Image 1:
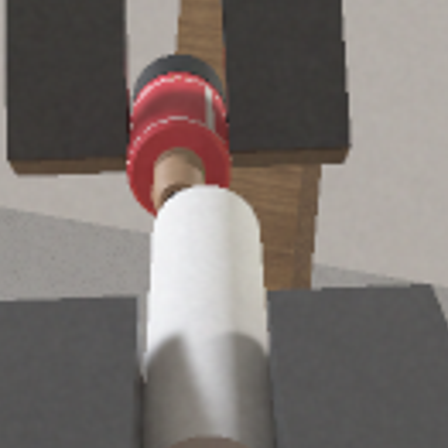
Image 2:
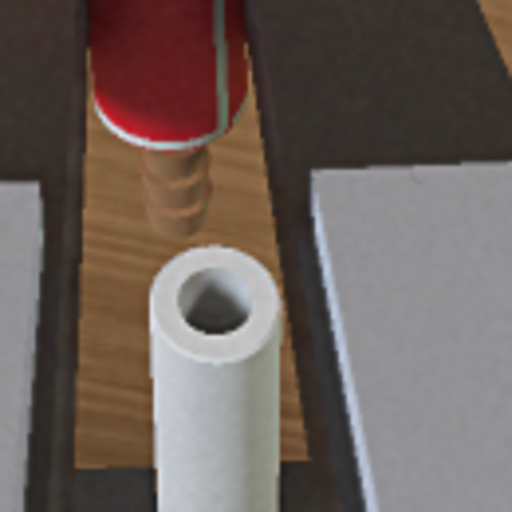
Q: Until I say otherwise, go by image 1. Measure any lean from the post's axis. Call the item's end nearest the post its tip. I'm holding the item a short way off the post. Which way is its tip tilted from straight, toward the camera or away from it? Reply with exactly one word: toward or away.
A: toward
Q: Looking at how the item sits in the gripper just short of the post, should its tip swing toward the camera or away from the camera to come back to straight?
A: Its tip should swing 6.3° away from the camera.
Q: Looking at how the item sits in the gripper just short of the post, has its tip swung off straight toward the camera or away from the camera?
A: Its tip has swung 6.3° toward the camera.
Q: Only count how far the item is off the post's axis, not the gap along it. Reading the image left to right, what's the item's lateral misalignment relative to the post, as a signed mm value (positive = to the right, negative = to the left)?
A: +3 mm
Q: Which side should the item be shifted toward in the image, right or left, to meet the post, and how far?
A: Left, 3 mm
